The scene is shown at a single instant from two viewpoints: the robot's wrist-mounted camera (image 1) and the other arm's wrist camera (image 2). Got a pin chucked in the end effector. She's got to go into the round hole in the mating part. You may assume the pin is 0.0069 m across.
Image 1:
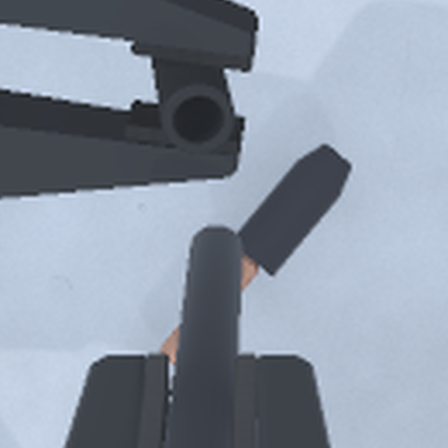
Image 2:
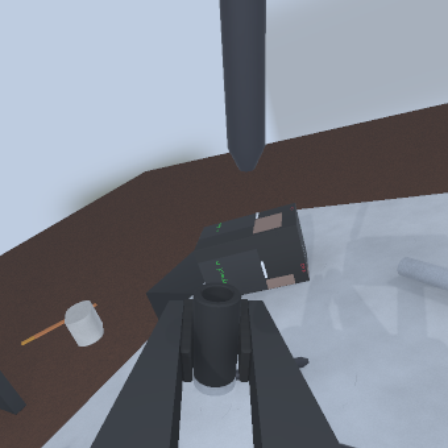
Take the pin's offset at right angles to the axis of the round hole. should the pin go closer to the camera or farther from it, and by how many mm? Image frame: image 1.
closer to the camera, 4.9 mm
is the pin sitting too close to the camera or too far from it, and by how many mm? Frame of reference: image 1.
too far from the camera, 4.9 mm
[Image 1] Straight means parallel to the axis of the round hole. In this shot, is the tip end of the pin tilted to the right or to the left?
It's tilted to the right.
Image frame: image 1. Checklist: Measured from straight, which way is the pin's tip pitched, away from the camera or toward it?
The tip is pitched 8° away from the camera.
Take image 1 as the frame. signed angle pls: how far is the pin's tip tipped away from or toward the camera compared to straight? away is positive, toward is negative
+8°
